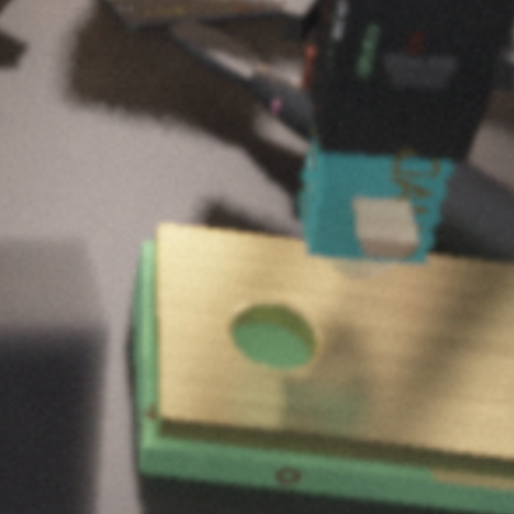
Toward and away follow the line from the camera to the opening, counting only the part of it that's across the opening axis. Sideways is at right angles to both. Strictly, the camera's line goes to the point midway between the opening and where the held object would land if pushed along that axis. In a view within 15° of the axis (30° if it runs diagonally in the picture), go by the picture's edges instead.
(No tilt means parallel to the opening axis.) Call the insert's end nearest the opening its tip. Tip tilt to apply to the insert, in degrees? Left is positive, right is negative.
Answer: +5°
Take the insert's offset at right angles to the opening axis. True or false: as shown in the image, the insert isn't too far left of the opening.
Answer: True
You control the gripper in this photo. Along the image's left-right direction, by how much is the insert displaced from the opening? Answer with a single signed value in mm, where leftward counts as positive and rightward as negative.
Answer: -8 mm
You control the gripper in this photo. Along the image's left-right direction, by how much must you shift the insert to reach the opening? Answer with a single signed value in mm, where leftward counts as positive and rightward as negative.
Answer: +8 mm
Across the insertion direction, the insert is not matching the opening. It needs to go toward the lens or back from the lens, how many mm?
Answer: Toward the lens, 13 mm.
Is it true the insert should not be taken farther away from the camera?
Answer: Yes
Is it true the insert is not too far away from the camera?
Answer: No
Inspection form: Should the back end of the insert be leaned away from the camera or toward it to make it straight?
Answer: The back end should be leaned 3° toward the camera.
